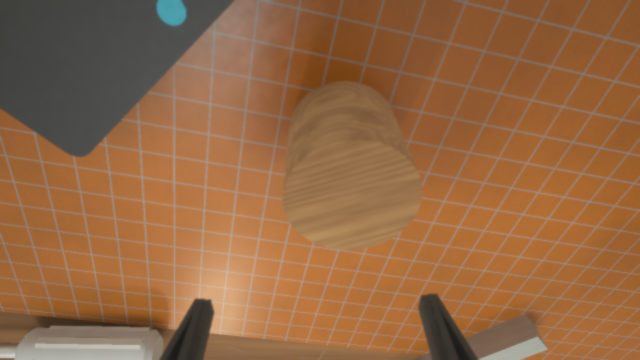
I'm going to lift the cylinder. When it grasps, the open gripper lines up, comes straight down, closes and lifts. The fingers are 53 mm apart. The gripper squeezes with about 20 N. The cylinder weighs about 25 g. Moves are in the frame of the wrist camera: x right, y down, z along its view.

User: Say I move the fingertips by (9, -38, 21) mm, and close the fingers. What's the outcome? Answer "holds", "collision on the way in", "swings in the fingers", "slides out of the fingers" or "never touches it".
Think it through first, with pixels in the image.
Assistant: Open fingertips: (262, 161) and (431, 159)
Their height above the table: 18 mm
Way in: clear.
The fingers overlap it by 20 mm from their tips.
Width at the pads: 37 mm
Once gripped, the pads press on it head-on.
Weight: about 25 g
Center of mass: (346, 162), 1 mm horizontally from the middle of where it's gripped
The pads can hold that.
Answer: holds
